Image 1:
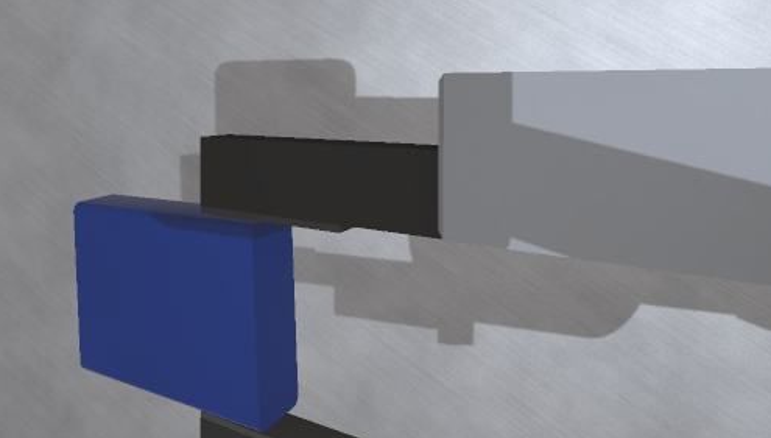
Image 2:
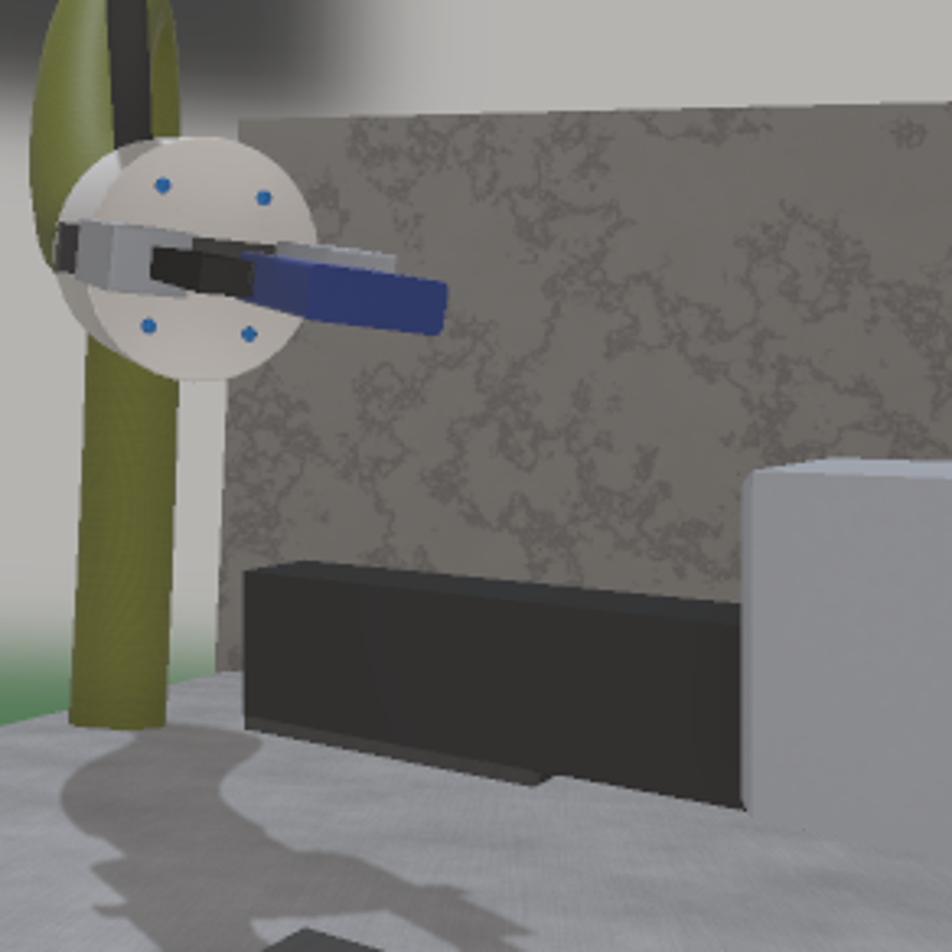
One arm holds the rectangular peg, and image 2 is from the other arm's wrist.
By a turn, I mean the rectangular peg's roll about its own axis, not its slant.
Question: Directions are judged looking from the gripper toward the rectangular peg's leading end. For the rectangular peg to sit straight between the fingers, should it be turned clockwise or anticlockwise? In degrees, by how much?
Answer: clockwise, 2.2°
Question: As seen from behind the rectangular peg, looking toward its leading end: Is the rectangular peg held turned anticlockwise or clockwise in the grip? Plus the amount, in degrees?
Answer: anticlockwise, 2.2°
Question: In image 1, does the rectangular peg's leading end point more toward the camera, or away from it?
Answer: away
